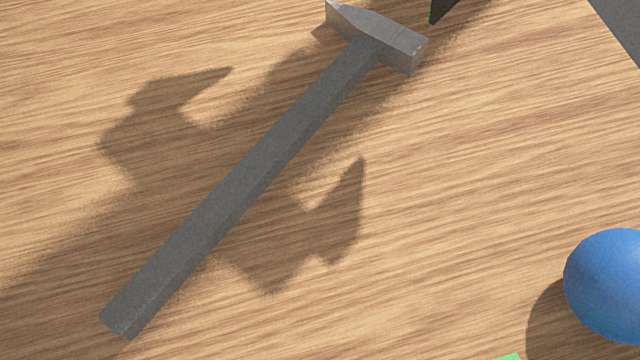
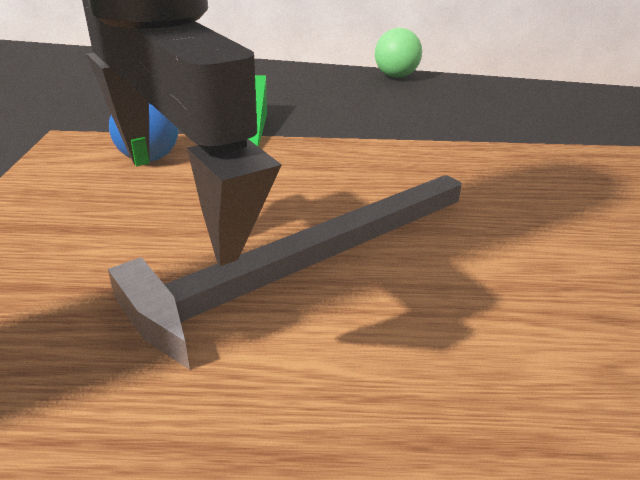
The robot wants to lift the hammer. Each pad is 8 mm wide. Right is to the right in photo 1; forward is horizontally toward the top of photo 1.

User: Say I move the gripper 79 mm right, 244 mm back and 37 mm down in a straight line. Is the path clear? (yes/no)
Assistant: yes
